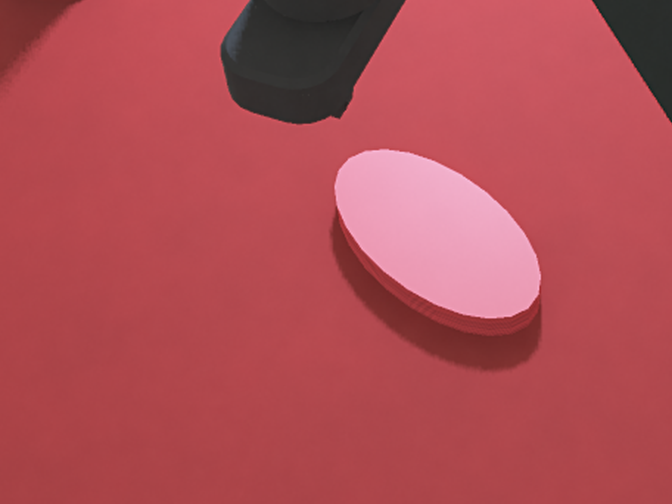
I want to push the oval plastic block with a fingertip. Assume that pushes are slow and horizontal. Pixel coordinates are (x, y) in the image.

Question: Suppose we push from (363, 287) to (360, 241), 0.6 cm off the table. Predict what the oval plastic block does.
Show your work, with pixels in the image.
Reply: In the image, it goes mostly up.
The center of mass is at (435, 239).
The push's line passes left of the center of mass.
Pushing up, left of the center of mass, turns it clockwise.
Answer: It slides, and turns clockwise by about 15° (seen from above).
